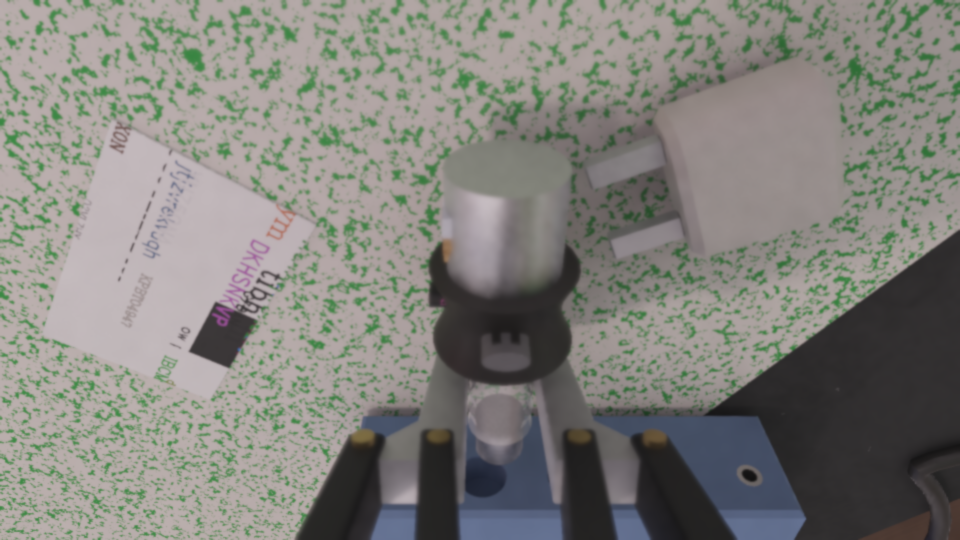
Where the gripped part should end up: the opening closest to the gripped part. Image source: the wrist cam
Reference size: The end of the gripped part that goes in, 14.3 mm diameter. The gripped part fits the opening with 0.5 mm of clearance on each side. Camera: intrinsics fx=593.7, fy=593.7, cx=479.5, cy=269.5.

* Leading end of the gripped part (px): (498,446)
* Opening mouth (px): (482,475)
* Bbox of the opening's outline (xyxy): [458, 455, 506, 497]
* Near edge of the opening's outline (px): (481,497)
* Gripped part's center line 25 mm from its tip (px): (500,389)
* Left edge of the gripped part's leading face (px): (476,445)
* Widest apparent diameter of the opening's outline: 49 px
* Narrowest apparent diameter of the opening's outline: 42 px
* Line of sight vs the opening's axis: 34 degrees
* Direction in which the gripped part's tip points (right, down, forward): [0.00, 0.80, 0.60]
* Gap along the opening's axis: 12 mm
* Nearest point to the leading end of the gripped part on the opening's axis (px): (482,452)
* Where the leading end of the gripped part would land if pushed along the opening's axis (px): (498,469)
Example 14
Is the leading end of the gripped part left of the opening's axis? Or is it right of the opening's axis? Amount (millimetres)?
5 mm right
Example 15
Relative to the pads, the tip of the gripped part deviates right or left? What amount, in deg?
0 degrees
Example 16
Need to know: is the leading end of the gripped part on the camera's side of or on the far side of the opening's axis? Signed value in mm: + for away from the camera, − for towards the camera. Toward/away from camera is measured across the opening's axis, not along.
2
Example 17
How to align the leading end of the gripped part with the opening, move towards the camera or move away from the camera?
Towards
